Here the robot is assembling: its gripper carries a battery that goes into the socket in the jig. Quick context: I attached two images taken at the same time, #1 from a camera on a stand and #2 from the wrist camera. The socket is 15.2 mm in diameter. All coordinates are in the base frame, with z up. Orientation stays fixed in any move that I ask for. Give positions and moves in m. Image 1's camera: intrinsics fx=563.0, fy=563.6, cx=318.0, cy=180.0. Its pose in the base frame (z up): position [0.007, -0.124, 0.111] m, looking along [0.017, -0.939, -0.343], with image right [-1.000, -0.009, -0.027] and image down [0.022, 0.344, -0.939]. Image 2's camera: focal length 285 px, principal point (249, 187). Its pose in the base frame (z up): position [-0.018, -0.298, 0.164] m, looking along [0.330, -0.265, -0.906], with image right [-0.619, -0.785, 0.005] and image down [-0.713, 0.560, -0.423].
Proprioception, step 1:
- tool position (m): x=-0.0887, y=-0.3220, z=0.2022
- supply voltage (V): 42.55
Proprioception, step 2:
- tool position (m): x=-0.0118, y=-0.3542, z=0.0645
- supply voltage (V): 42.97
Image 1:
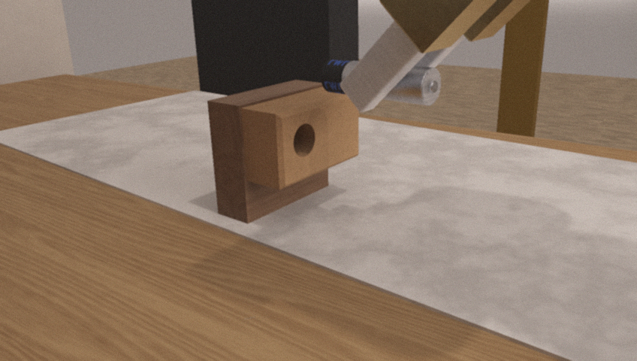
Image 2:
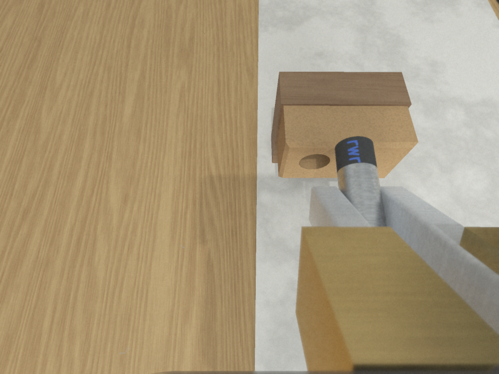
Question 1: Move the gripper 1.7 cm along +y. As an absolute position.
x=-0.0118, y=-0.3372, z=0.0645
